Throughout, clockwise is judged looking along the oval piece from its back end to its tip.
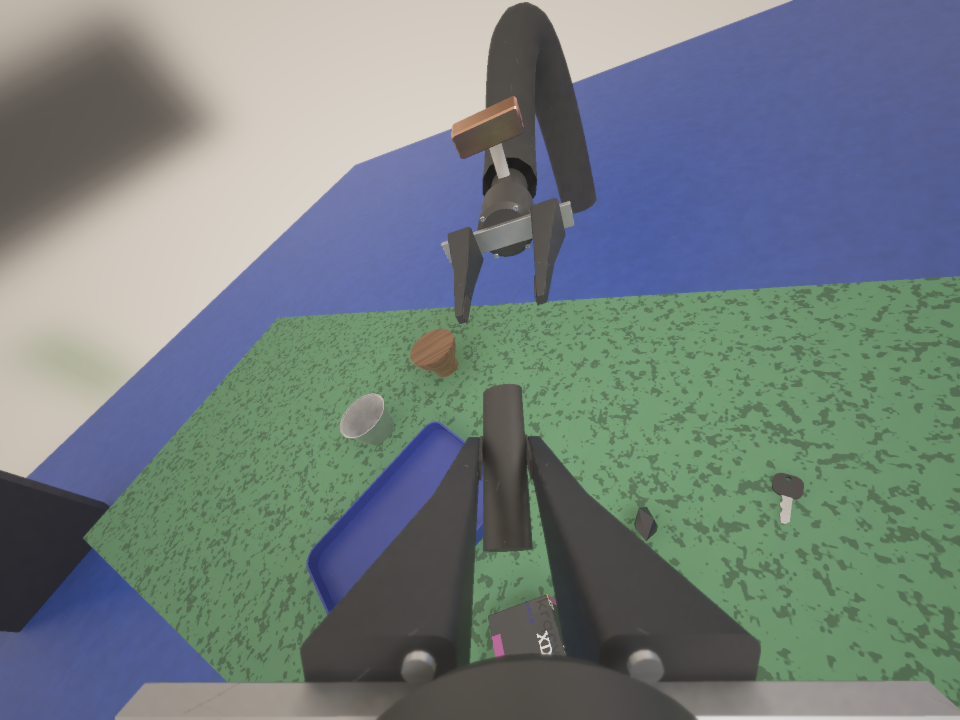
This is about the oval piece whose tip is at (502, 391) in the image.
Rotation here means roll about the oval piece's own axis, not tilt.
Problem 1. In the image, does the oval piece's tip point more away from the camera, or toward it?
Away

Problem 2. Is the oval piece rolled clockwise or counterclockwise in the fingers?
Counterclockwise

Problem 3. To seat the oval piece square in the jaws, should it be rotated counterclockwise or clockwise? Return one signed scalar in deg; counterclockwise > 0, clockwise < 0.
-27.3
